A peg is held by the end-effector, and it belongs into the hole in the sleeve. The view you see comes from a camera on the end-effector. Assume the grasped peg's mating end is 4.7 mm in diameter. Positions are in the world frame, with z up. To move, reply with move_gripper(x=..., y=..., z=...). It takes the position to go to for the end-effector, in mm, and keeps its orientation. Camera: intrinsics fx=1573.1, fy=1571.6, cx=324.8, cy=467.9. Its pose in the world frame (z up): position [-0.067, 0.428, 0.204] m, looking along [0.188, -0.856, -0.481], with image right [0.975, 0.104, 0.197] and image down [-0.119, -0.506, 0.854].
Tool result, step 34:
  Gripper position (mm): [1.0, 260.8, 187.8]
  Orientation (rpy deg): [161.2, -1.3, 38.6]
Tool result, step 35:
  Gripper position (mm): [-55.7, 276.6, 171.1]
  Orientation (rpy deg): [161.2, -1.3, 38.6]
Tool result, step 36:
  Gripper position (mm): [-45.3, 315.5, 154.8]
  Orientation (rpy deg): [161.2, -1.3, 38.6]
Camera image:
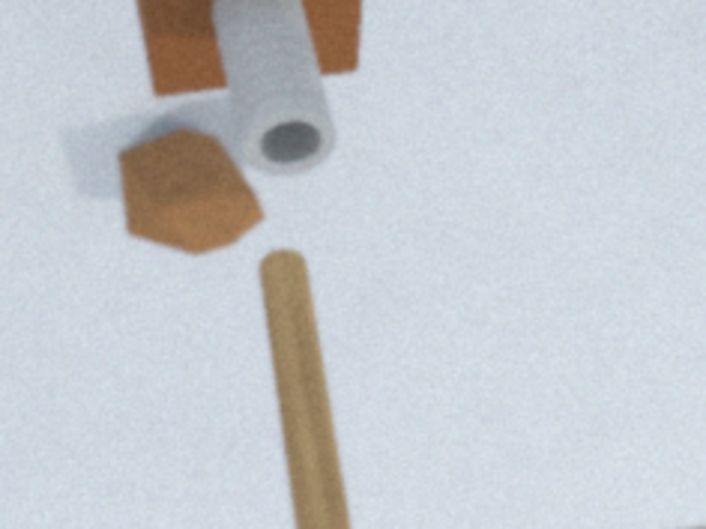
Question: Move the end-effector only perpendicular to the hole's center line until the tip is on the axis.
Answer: move_gripper(x=-40.1, y=309.3, z=154.8)
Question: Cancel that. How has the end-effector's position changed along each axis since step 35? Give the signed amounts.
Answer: [10.4, 38.9, -16.3]
